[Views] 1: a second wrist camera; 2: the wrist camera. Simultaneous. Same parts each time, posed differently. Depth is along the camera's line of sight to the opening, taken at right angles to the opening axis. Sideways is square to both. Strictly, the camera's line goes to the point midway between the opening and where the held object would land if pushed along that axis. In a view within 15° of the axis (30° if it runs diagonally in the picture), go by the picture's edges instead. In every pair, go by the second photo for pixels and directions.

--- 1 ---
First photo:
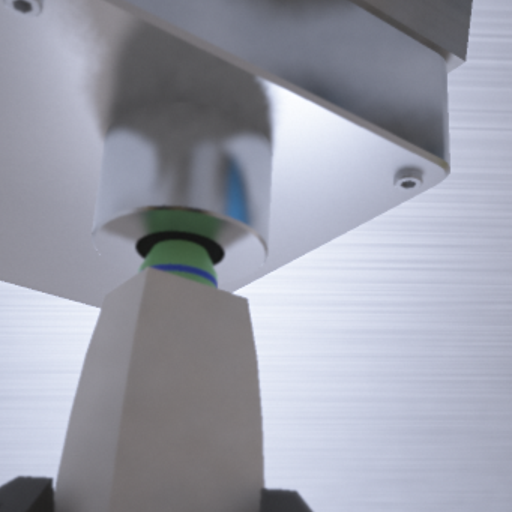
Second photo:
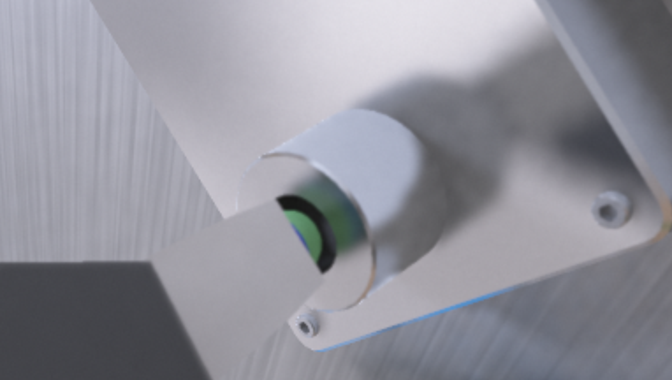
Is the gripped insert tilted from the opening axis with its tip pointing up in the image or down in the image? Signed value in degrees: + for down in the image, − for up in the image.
0
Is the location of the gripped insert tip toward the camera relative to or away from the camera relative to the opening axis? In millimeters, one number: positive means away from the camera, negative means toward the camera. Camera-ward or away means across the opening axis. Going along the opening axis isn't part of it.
0
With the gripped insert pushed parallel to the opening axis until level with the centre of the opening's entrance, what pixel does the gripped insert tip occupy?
(300, 235)

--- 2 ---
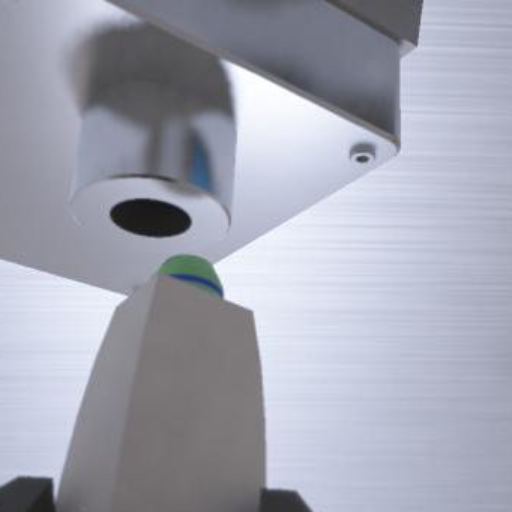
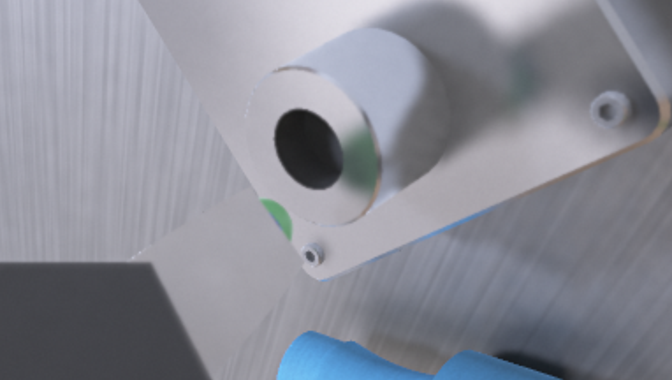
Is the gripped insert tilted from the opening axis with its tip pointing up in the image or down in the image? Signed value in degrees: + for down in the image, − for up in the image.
-6
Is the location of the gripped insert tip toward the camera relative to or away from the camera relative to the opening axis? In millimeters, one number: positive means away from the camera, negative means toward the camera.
4
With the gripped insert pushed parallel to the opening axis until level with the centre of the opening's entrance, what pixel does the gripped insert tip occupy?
(312, 195)

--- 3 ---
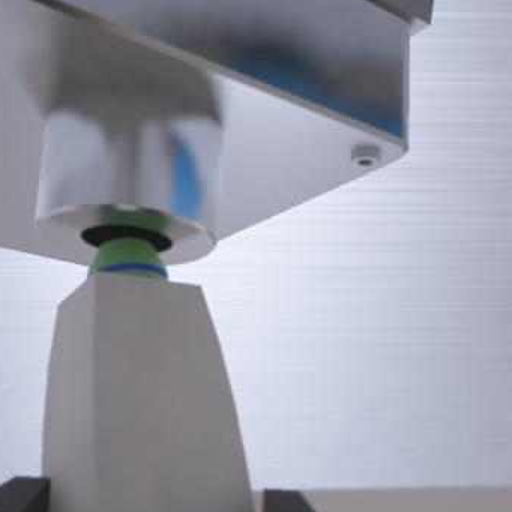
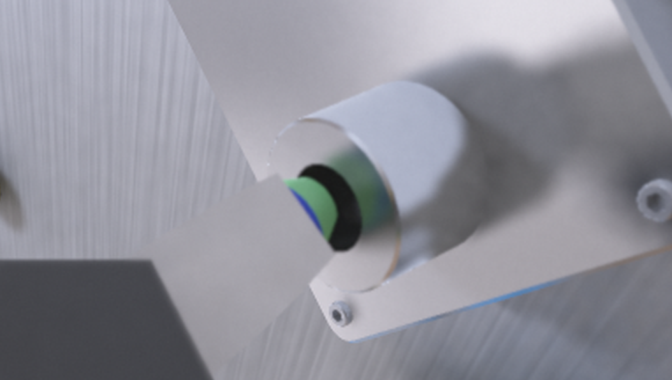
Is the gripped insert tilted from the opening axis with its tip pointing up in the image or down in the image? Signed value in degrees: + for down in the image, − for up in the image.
-10
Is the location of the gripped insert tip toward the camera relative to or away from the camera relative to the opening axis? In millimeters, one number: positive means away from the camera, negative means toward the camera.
1
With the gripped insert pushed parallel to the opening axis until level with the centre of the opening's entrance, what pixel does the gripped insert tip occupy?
(319, 200)

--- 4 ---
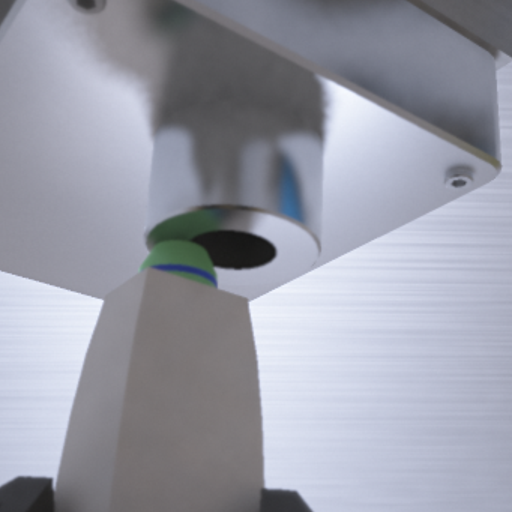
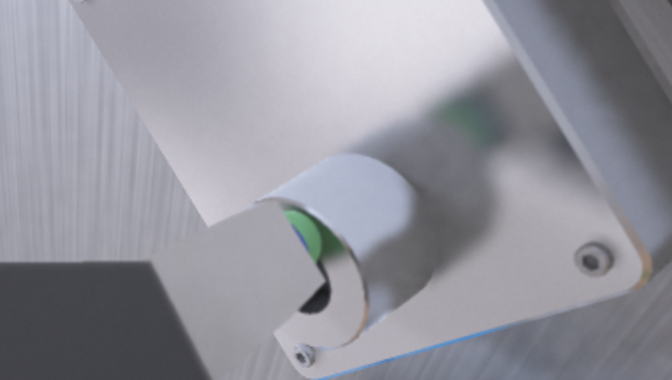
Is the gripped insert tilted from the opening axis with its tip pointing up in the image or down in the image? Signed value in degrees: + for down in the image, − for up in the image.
0
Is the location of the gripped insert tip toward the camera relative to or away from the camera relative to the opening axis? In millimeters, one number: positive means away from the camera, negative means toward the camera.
-6
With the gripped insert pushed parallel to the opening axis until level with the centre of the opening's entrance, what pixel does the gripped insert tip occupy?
(300, 235)

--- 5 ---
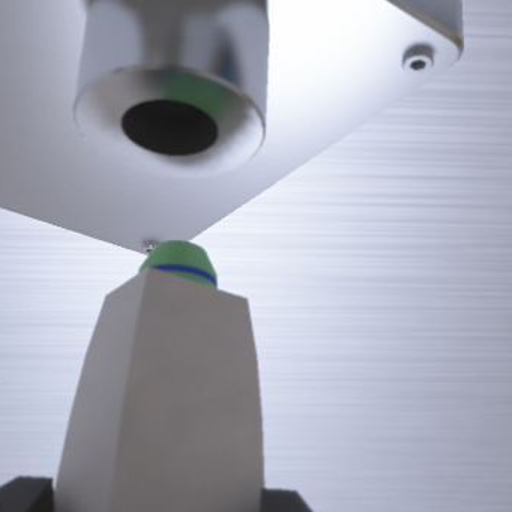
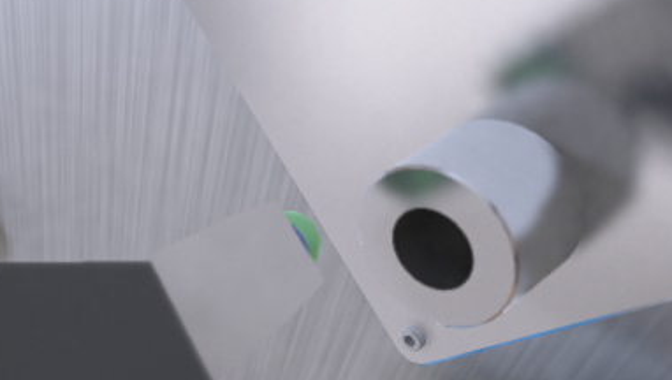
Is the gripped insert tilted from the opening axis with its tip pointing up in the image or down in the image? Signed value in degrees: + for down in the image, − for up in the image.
0
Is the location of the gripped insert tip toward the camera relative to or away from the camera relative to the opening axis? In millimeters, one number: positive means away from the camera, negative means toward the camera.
7
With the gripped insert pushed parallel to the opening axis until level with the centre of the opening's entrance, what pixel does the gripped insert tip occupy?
(348, 204)
